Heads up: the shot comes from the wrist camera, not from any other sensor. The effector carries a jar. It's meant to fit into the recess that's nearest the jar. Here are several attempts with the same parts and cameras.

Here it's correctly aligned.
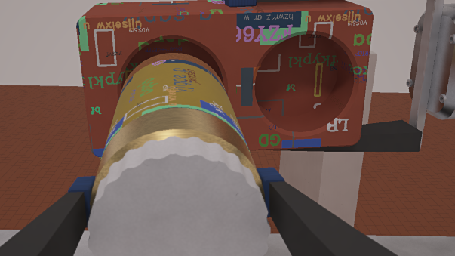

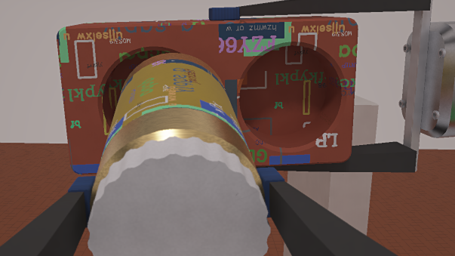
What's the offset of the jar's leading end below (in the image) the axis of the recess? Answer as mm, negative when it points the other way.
-2.4
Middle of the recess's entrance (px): (155, 104)

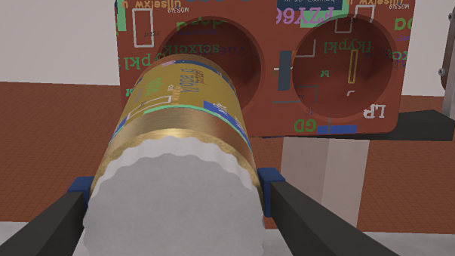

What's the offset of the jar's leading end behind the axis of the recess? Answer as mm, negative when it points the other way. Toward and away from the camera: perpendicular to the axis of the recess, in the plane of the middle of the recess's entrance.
7.0
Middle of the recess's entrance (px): (209, 73)

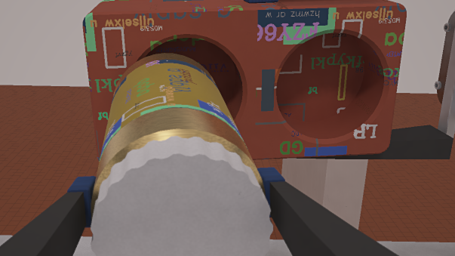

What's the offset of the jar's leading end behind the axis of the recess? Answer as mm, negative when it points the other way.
3.9
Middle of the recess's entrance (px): (187, 95)

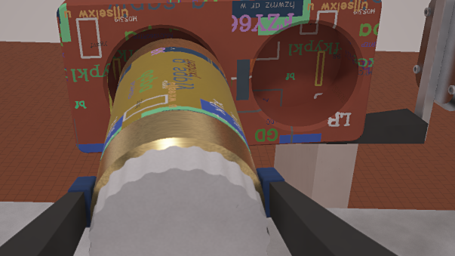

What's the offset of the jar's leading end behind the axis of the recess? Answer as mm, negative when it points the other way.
0.4
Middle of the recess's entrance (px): (163, 84)

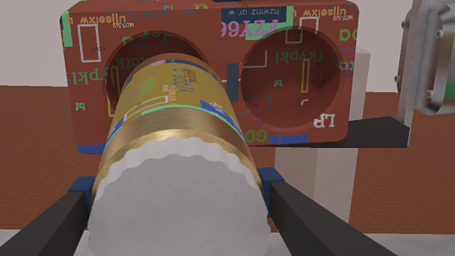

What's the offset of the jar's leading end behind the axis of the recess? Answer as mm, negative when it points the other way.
2.6
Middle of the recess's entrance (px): (158, 86)

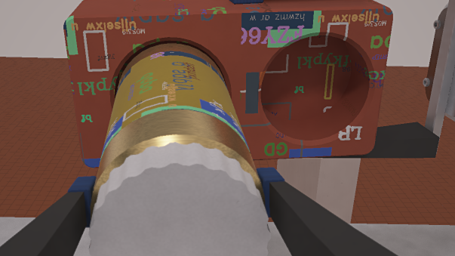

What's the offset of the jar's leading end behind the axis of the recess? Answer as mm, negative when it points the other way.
-1.2
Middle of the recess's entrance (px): (171, 97)

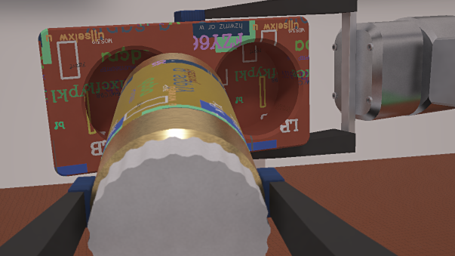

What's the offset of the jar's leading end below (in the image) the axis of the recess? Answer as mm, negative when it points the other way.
-1.1
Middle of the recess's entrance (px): (137, 101)
